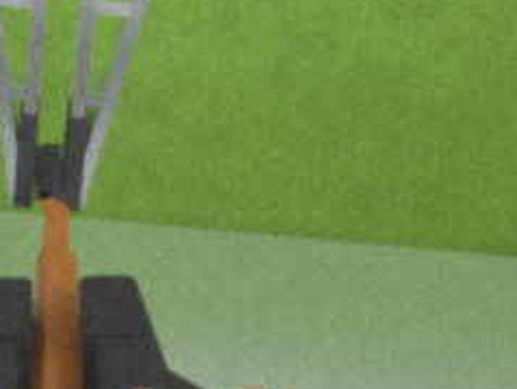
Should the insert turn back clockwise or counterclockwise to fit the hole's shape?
counterclockwise

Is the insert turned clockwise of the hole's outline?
Yes.

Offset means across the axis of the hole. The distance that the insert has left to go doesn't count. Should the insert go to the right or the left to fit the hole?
It should go to the left.

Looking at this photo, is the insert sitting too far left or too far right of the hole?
It's sitting too far right.

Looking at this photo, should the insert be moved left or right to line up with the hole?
It should be moved left.

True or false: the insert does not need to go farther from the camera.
False

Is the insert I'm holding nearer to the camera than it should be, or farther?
It's nearer than it should be.

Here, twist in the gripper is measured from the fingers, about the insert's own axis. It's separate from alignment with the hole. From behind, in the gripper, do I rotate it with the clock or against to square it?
against

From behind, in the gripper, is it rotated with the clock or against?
with
